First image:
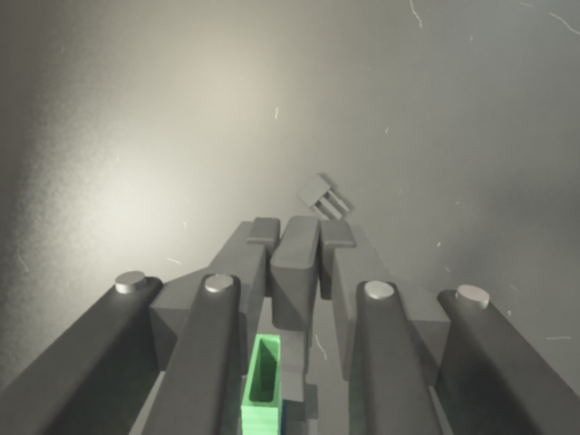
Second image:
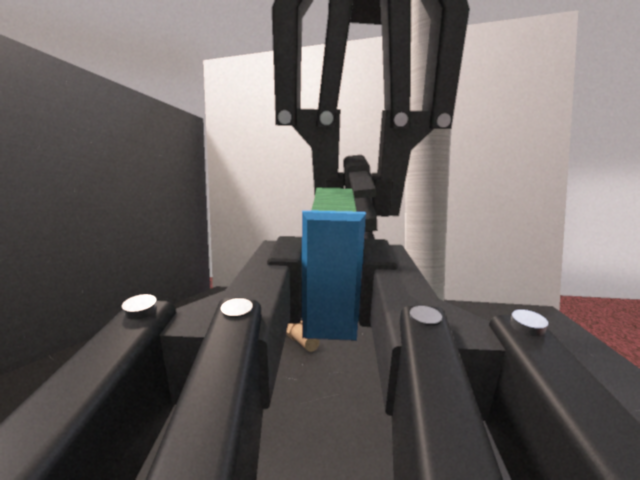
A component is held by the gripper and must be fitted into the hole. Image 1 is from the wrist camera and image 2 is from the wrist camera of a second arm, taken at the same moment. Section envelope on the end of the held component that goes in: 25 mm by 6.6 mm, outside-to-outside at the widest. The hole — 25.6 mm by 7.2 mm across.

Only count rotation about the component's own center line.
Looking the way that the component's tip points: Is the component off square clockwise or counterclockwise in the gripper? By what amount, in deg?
7° clockwise
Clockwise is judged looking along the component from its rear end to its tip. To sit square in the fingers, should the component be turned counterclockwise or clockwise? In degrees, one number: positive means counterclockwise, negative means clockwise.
+7
